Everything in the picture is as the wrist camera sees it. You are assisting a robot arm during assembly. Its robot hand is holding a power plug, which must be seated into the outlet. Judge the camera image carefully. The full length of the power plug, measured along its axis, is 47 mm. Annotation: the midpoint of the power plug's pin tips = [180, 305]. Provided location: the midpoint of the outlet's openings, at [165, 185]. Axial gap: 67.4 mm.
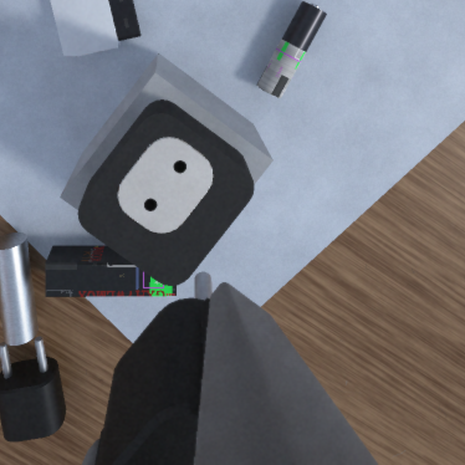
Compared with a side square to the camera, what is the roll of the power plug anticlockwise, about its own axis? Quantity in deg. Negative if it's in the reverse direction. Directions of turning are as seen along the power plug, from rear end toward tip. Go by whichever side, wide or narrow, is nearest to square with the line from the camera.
-35.7
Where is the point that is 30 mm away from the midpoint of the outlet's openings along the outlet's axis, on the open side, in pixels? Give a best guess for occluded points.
[164, 222]
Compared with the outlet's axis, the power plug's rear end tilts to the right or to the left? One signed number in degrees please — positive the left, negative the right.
2.2
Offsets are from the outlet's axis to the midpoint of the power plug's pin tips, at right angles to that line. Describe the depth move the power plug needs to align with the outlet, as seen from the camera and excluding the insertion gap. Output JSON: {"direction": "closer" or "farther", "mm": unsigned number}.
{"direction": "closer", "mm": 4}
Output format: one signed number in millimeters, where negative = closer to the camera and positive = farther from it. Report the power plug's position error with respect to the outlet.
4
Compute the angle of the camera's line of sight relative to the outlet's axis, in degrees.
22.8 degrees
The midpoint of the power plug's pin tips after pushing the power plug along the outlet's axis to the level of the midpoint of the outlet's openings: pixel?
[177, 195]
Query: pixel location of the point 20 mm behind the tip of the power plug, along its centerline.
[178, 366]
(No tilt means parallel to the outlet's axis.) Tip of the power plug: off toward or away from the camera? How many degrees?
Toward, 2.7°
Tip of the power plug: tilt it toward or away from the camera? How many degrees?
Away, 2.7°
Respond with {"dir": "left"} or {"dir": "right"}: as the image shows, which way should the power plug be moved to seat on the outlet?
{"dir": "left"}
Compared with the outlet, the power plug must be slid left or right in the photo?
Left
